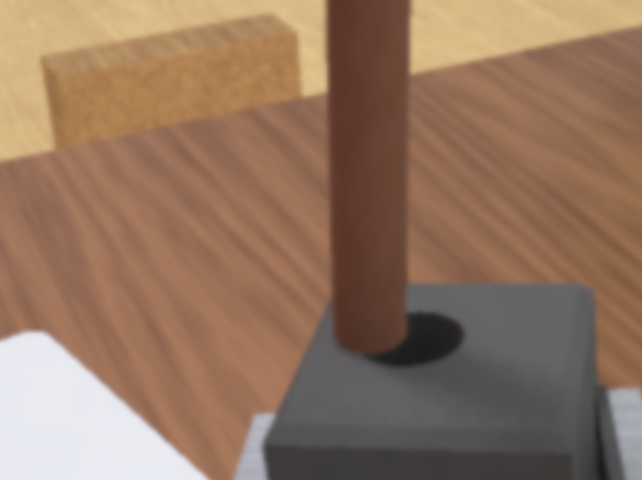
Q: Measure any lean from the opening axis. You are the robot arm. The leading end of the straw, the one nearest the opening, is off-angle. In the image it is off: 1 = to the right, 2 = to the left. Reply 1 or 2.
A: 2
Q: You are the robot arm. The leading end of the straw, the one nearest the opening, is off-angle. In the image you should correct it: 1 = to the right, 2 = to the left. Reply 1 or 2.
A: 1
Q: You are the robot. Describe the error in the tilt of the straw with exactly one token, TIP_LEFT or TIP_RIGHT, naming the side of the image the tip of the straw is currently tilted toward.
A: TIP_LEFT
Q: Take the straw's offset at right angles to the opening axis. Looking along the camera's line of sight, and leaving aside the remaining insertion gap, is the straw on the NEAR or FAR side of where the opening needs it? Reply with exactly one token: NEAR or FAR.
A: FAR
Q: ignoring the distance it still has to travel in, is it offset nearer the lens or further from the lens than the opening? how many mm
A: further from the lens, 1.3 mm
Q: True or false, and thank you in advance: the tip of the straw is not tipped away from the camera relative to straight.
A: False
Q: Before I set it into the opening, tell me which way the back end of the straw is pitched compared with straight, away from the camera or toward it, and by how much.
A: Toward the camera by 9°
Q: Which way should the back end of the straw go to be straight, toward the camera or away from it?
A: Away from the camera, by 9°.
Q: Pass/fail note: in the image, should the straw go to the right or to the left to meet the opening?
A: To the right
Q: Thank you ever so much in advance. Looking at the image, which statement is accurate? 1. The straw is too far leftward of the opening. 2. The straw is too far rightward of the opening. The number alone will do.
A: 1
